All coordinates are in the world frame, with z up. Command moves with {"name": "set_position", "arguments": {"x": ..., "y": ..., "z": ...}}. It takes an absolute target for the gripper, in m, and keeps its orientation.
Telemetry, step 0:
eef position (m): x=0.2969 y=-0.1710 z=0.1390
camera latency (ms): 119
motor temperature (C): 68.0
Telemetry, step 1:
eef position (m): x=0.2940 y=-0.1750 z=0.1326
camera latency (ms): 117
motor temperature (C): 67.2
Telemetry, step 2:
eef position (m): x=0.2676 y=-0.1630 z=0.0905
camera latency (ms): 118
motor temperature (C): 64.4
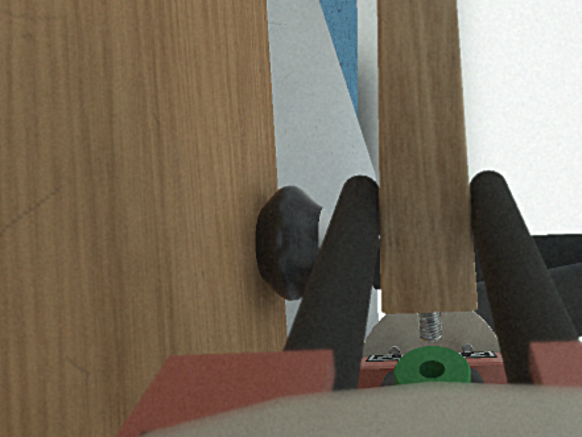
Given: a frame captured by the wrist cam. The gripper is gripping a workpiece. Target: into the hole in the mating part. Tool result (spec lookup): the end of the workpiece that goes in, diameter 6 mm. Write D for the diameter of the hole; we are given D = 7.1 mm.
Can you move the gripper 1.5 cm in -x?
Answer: {"name": "set_position", "arguments": {"x": 0.2526, "y": -0.1630, "z": 0.0905}}
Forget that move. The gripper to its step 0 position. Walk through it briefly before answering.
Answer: Now at x=0.2676 y=-0.1630 z=0.0905
Move by x=0.0293 y=-0.0080 z=0.0485
x: 0.2676 + 0.0293 = 0.2969
y: -0.1630 - 0.0080 = -0.1710
z: 0.0905 + 0.0485 = 0.1390
Answer: {"name": "set_position", "arguments": {"x": 0.2969, "y": -0.1710, "z": 0.1390}}
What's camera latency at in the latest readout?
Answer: 118 ms
